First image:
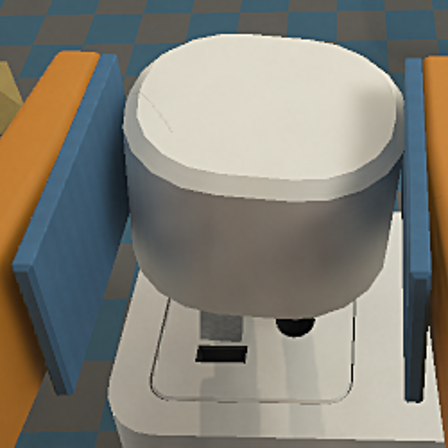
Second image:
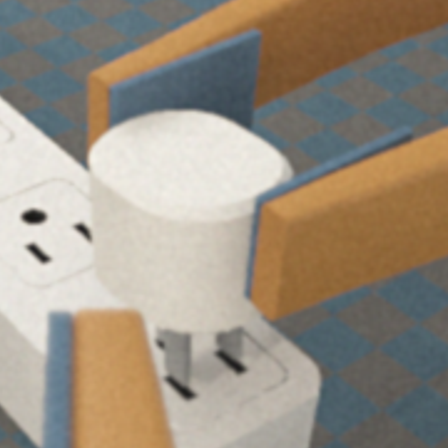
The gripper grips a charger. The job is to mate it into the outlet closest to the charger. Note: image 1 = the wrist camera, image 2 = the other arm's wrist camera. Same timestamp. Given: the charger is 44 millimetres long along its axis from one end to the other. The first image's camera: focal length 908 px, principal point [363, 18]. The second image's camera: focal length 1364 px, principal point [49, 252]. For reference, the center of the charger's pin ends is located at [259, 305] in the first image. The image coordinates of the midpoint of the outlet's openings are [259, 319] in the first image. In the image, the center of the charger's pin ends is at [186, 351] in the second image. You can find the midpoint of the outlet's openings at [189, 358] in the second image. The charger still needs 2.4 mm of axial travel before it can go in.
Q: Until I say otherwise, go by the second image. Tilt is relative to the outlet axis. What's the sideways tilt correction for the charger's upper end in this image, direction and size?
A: Right, 4°
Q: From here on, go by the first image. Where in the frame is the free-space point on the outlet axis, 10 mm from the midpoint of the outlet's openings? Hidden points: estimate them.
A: [254, 280]
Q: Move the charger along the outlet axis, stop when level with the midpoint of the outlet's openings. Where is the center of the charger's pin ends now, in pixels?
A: [260, 314]
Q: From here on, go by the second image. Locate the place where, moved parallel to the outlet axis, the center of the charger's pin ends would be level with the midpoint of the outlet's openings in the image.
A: [185, 360]
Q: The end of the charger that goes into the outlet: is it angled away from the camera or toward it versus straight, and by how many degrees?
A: Toward the camera, 4°
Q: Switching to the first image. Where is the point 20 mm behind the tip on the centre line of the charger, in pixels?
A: [263, 223]
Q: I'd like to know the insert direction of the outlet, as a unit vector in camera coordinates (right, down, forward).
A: [0.00, 0.80, 0.60]
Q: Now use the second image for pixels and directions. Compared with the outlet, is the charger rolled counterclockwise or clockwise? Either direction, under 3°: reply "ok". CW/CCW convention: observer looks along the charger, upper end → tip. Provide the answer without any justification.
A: ok
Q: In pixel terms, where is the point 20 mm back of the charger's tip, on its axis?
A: [187, 268]
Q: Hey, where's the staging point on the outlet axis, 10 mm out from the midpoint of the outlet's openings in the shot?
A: [193, 321]
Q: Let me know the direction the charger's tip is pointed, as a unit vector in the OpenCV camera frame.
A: [0.04, 0.82, 0.57]
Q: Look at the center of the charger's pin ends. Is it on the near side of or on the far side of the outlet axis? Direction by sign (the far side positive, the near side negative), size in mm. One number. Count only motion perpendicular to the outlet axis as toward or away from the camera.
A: -0.6
